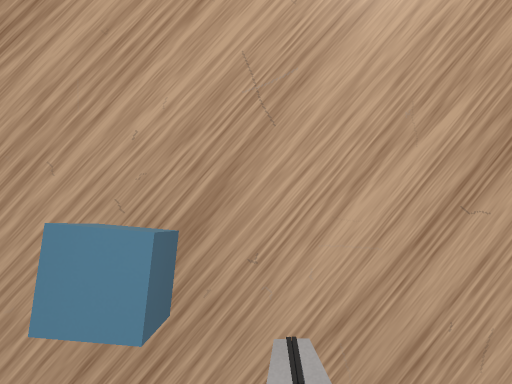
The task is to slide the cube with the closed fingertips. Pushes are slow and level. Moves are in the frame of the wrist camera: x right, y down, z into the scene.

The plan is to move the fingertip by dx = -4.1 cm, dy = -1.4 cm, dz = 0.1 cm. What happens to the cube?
It slides, and turns clockwise by about 25° (seen from above).

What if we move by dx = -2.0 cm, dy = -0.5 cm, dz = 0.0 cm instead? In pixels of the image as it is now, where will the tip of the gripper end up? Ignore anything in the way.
(222, 339)

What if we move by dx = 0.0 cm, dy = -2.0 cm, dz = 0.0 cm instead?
(290, 290)

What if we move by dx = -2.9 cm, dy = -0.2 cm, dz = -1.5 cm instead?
(177, 378)

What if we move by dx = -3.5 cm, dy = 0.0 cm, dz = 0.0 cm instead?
(171, 357)

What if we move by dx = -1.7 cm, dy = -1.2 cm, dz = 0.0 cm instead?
(230, 315)

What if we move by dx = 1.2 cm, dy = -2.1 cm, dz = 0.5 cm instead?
(328, 280)
